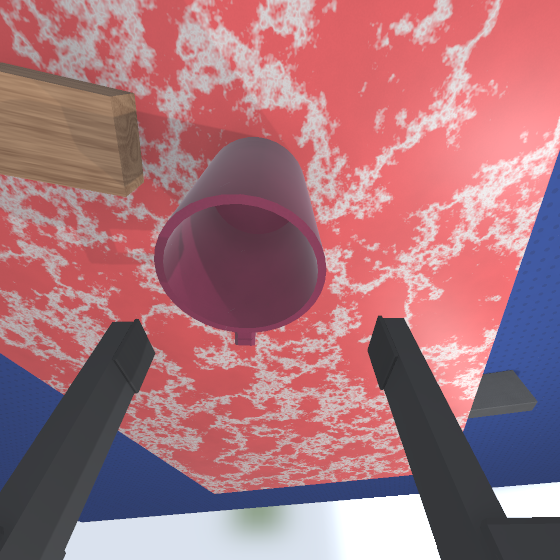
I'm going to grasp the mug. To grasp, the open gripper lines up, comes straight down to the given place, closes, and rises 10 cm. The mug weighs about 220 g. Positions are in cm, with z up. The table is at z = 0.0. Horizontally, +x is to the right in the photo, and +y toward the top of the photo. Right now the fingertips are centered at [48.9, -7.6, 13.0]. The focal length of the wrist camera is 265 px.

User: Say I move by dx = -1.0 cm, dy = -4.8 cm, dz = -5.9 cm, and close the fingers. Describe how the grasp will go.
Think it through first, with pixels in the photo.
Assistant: Open fingertips: [191, 312] and [313, 311]
Their height above the table: 7.1 cm
Way in: clear.
The fingers overlap it by 1.8 cm from their tips.
Width at the pads: 1.2 cm
Once gripped, the pads press on it head-on.
Weight: about 220 g
Center of mass: [251, 228], 4.6 cm horizontally from the middle of where it's gripped
The pads can hold that.
Answer: It's held firmly, and lifts cleanly.

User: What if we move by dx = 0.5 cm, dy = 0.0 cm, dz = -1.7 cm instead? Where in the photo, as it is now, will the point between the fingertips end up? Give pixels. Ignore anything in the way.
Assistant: [274, 301]

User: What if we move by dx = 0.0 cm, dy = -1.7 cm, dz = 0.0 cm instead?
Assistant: [262, 365]
